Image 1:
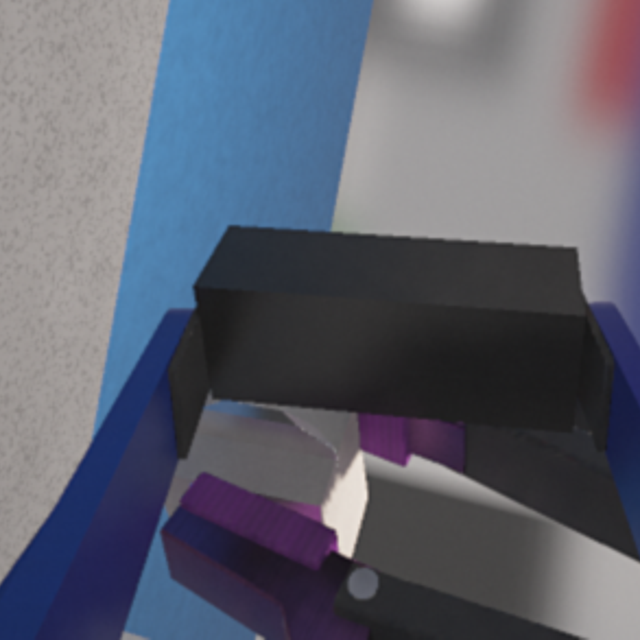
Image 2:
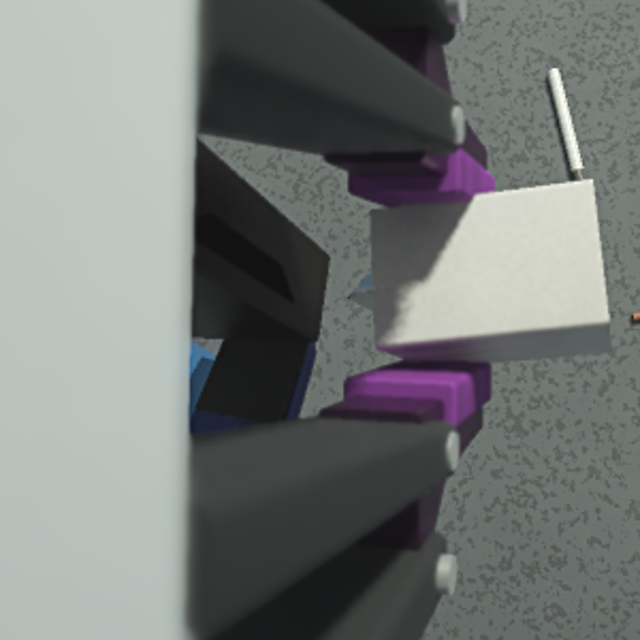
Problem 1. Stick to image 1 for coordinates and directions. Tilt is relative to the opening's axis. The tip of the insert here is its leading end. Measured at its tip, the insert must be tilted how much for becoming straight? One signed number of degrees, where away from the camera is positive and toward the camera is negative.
+7°
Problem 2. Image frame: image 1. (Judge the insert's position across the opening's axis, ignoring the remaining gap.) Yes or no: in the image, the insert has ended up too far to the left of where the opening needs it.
Yes
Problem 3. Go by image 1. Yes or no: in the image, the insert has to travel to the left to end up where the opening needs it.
No
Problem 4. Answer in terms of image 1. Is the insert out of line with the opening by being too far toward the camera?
No
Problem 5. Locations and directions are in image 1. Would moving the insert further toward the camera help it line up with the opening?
Yes
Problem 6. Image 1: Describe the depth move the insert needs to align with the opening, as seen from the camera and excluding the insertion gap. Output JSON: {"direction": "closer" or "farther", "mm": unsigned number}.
{"direction": "closer", "mm": 8.6}
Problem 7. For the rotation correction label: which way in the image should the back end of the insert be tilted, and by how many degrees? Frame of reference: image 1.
Left, 3°
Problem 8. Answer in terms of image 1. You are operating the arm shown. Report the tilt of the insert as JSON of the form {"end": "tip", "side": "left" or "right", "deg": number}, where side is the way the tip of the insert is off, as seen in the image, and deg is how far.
{"end": "tip", "side": "left", "deg": 3}
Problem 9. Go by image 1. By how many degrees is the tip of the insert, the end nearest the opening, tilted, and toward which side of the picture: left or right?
3° to the left
